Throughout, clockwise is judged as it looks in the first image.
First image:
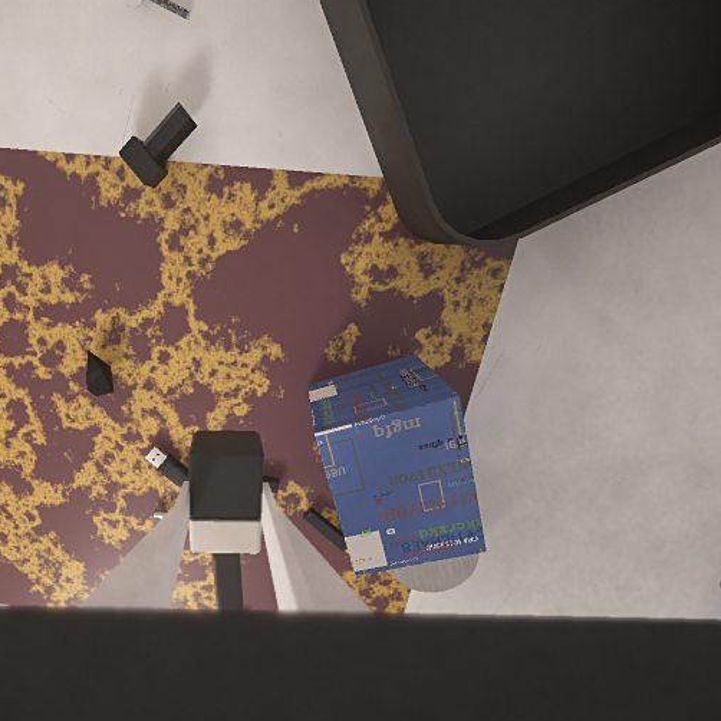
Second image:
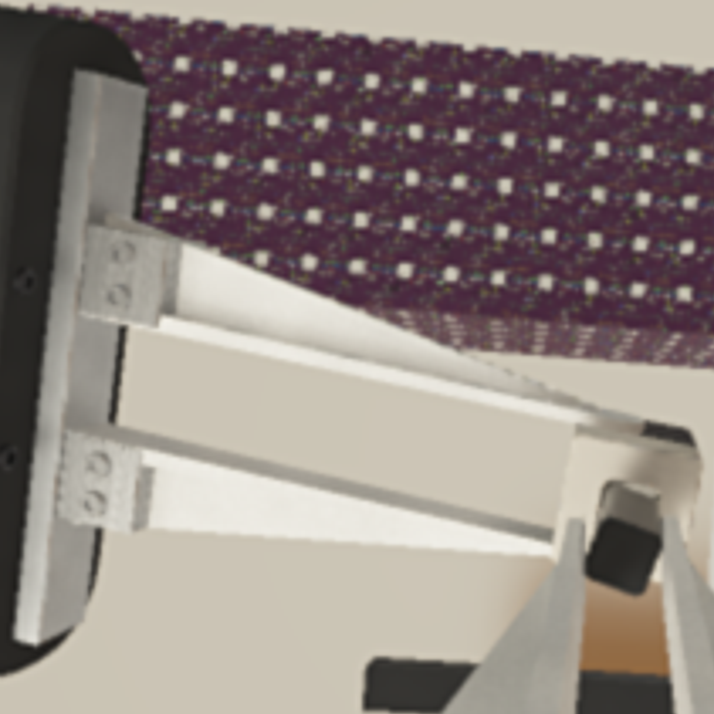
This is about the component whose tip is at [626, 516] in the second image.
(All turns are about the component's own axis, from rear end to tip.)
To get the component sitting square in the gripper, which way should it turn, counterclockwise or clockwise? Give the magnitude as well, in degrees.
22° clockwise
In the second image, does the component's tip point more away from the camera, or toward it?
away
